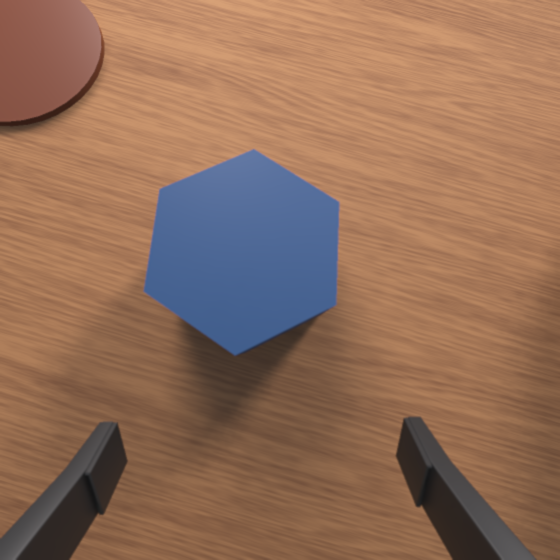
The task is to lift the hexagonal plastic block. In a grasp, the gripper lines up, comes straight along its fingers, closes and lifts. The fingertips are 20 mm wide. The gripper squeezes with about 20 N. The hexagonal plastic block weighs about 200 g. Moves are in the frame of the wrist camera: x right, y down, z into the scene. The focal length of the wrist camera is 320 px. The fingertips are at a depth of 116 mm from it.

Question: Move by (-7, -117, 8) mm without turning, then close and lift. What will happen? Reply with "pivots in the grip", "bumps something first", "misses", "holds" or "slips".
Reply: misses
